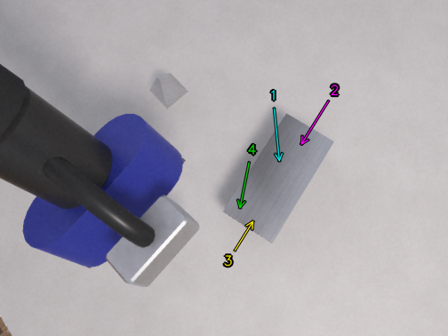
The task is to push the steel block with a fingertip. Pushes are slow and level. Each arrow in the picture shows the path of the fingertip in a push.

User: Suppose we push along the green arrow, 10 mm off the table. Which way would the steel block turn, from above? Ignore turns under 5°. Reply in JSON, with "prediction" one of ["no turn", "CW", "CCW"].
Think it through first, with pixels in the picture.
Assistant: The push goes from [249, 162] to [240, 207].
In the picture, it goes mostly down.
The center of mass is at [278, 179].
The push's line passes left of the center of mass.
Pushing down, left of the center of mass, turns it counterclockwise.
Answer: {"prediction": "CCW"}
